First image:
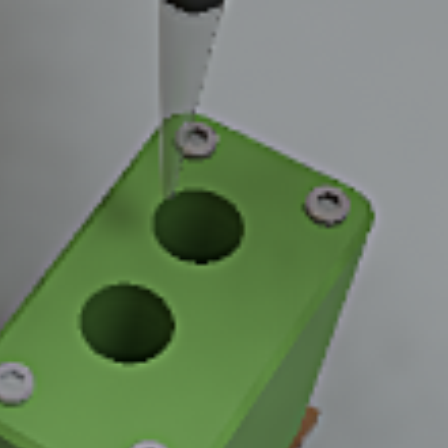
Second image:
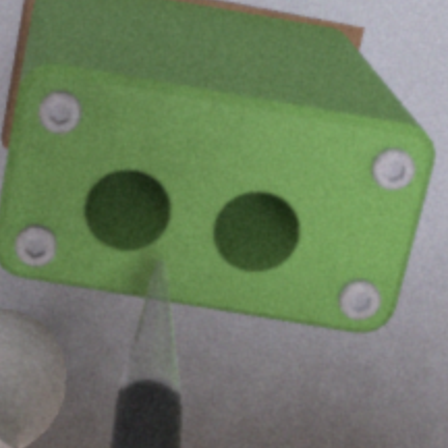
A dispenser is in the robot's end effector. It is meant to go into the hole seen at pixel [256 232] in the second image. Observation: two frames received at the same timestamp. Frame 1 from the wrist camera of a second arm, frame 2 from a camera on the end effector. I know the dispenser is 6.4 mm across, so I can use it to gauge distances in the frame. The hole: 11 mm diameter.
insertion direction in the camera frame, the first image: [0.06, 0.54, 0.84]
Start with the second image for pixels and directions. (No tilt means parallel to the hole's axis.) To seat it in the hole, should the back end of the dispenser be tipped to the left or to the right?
right
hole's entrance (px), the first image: (126, 323)
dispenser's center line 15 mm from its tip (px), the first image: (179, 103)
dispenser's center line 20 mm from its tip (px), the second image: (153, 350)
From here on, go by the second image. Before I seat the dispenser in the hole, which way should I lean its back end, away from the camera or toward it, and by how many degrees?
Toward the camera, by 1.7 degrees.
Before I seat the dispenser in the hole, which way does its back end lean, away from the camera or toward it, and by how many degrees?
Away from the camera, by 1.7 degrees.
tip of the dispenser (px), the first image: (167, 196)
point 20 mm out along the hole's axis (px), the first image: (143, 224)
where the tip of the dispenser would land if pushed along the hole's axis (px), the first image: (159, 239)
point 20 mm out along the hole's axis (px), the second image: (279, 300)
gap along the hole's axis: 0.88 cm
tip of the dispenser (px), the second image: (160, 264)
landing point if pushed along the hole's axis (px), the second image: (156, 236)
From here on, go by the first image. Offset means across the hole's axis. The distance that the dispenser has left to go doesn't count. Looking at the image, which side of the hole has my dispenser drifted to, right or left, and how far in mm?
Right, 2.1 mm
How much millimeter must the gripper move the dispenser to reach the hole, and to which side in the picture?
2.1 mm to the left
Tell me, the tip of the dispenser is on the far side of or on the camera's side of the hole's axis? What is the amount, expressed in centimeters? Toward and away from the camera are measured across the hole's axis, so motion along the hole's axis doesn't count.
far side, 1.24 cm
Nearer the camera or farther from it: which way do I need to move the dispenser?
Nearer the camera.
